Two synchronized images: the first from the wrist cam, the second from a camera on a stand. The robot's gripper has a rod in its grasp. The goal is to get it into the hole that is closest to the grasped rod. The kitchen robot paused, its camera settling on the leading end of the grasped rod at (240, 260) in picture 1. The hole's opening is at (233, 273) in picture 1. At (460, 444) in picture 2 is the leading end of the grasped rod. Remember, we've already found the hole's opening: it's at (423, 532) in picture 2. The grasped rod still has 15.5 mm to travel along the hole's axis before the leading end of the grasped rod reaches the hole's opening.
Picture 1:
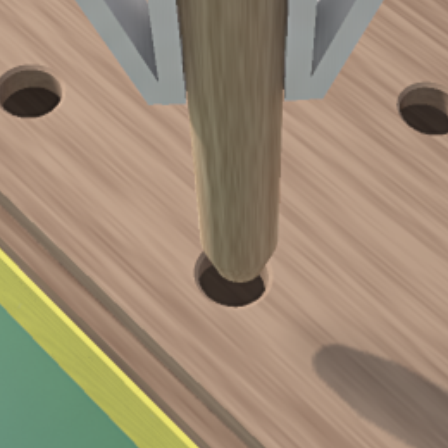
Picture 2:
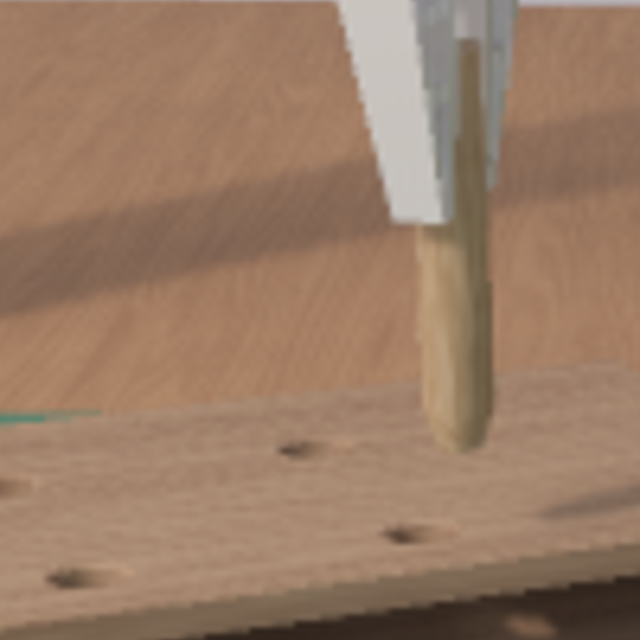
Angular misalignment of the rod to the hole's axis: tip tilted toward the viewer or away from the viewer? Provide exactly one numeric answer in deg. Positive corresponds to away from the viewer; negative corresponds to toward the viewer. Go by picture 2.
5
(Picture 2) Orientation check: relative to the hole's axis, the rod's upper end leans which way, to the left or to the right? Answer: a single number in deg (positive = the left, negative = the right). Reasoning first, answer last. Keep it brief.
Tip at (460, 444)
30 mm back along its center line: (454, 269)
If it were straight, that would be at (461, 264)
The difference has a component of 7.5 px to the left
At about 6.26 px/mm, that's 7.5 / 6.26 = 1.2 mm
Its upper end leans asin(1.2 / 30) = 2° that way, so its tip points to the right
=> 2
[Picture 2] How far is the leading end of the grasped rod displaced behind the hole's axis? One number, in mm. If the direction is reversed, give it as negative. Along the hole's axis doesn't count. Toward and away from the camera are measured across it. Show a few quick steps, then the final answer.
Picture 2: tip at (460, 444), hole at (423, 532)
Picture 1: tip at (240, 260), hole at (233, 273)
Let g be the gap along the axis, d the offset away from picture 2's camera, and s the offset to the right in picture 2
s ≈ 6.0 mm
In picture 2 it looks 13.9 mm out along the axis: 0.96 g + 0.29 d = 13.9
In picture 1 it looks 0.7 mm across the axis (right is positive): 0.85 d + 0.53 s = 0.7
Solving: g = 15.4 mm, d = -2.9 mm
=> -2.9
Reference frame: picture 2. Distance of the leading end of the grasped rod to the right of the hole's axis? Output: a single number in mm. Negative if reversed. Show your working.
Tip at (460, 444), hole at (423, 532)
Gap along the axis ≈ 15.5 mm
Pushed straight in, it lands at (460, 537)
Its miss has a component of 37.4 px to the right
Scale that way ≈ 6.18 px/mm
Offset = 37.4 / 6.18 = 6.1 mm
=> 6.1
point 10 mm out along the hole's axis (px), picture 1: (238, 242)
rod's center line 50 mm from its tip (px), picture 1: (233, 28)
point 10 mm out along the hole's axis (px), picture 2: (423, 473)
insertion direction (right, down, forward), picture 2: [-0.02, 0.99, 0.13]
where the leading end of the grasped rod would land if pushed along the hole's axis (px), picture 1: (232, 308)
